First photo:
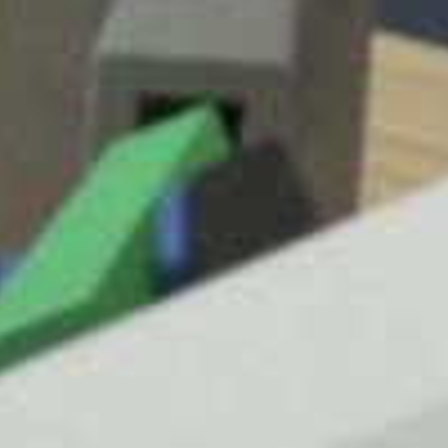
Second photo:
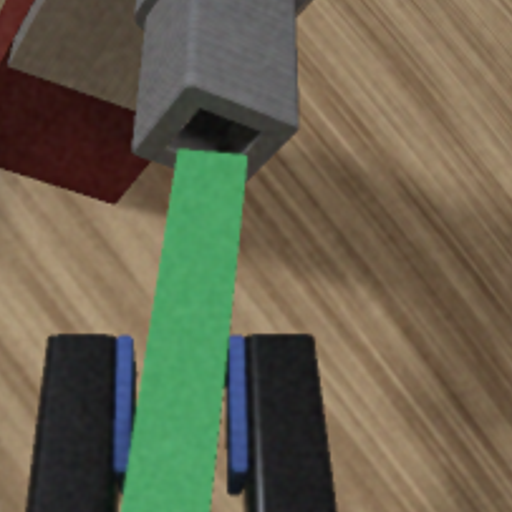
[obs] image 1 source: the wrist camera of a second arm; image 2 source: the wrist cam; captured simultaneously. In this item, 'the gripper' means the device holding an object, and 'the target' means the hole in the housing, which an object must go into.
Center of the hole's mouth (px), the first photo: (188, 152)
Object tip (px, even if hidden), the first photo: (184, 171)
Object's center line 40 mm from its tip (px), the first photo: (107, 297)
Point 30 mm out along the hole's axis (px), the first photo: (167, 251)
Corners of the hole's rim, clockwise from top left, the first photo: (136, 96), (246, 103), (239, 208), (130, 201)
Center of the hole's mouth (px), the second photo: (213, 141)
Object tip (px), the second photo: (212, 172)
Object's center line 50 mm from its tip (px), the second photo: (170, 487)
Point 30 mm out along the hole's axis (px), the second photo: (206, 314)
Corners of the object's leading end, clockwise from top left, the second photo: (182, 149), (244, 154), (240, 194), (181, 189)
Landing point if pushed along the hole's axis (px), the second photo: (213, 141)
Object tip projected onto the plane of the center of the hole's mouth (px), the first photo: (188, 154)
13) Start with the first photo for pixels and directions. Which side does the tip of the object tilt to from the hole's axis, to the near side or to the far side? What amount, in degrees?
Far side, 1 degree
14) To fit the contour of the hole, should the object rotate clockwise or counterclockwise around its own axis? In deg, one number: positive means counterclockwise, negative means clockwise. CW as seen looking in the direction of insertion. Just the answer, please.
-27
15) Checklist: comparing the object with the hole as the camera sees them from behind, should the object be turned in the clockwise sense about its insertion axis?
Yes
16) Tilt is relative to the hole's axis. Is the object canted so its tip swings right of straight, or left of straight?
Right
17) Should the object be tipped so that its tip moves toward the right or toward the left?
Its tip should move toward the left.
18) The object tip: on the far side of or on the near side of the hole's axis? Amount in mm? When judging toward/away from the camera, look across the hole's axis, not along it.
Far side, 0.2 mm
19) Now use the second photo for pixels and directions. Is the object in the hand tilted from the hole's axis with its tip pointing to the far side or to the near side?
Far side
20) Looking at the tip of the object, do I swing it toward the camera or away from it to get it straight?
Toward
